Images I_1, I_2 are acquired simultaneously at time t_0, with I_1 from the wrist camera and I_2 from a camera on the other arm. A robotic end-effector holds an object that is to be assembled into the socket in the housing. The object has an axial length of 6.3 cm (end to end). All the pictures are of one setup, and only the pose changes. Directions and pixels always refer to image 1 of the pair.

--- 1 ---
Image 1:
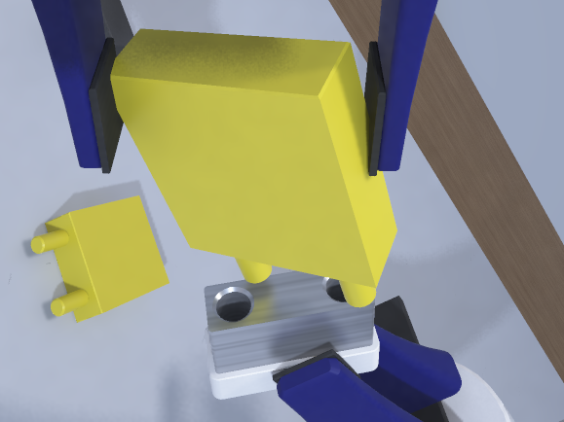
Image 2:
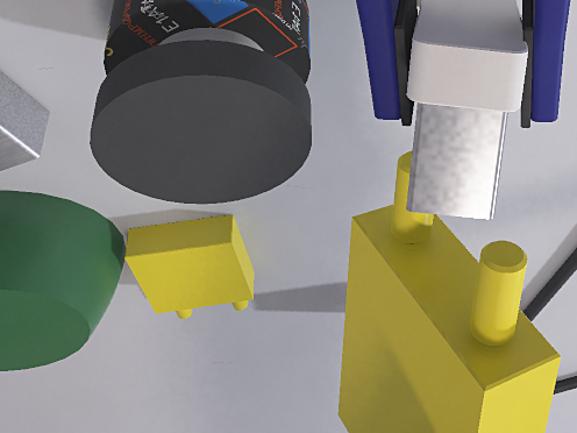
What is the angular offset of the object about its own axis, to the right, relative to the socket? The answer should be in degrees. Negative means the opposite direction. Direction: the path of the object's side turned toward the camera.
-34
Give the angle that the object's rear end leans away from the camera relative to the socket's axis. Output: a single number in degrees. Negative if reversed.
-2
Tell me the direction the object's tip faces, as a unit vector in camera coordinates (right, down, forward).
[0.24, 0.75, 0.61]

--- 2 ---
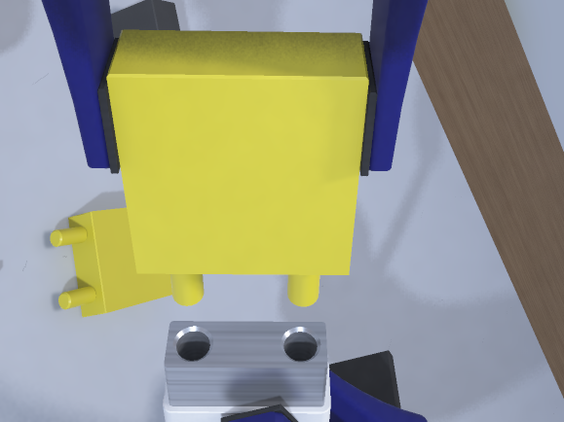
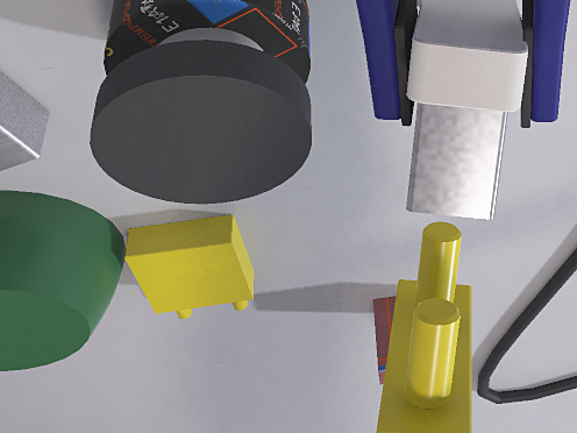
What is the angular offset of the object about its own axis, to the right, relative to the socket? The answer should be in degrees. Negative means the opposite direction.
0
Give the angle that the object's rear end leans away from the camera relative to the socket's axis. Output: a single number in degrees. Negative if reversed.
0
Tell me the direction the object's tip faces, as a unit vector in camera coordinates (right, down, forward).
[-0.02, 0.81, 0.59]

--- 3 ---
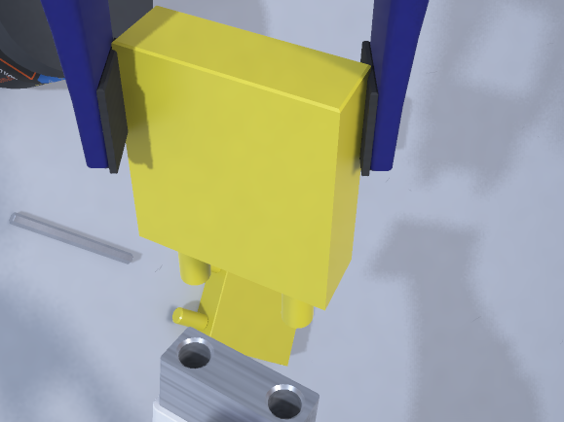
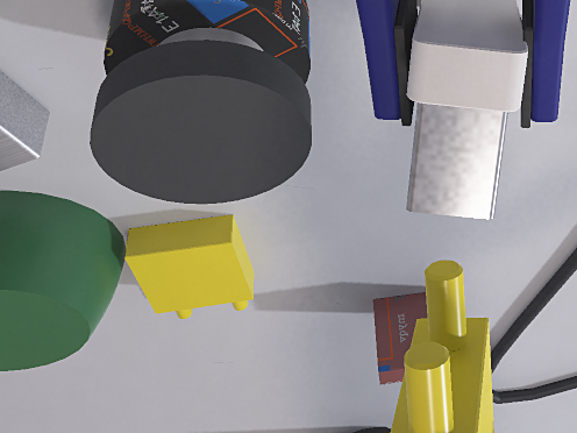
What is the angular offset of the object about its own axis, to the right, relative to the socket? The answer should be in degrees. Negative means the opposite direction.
4
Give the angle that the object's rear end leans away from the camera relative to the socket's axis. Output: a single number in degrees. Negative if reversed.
-8
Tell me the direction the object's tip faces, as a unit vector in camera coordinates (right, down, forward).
[-0.02, 0.81, 0.59]

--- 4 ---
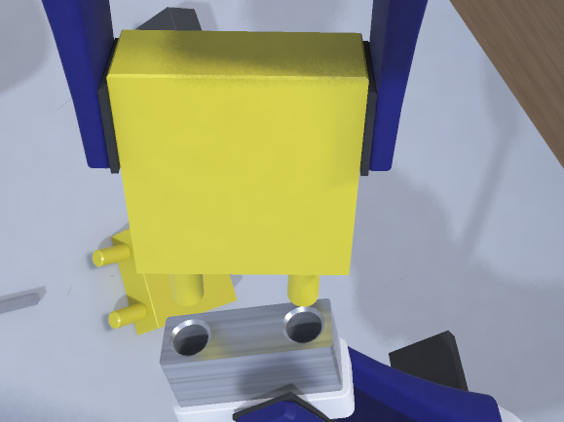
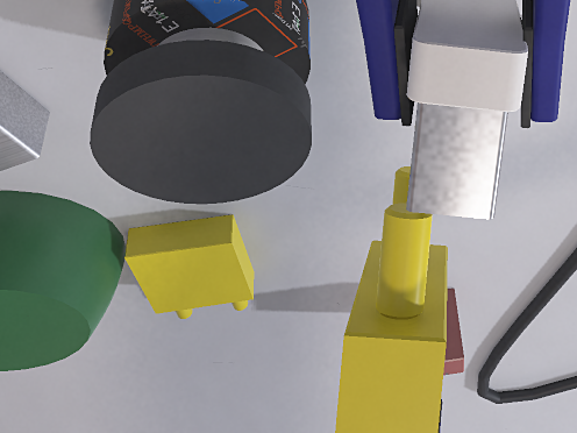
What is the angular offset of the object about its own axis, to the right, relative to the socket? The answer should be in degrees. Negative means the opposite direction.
0
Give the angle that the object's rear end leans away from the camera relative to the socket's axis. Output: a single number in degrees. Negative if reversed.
-4
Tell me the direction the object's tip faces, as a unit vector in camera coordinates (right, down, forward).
[-0.02, 0.81, 0.59]
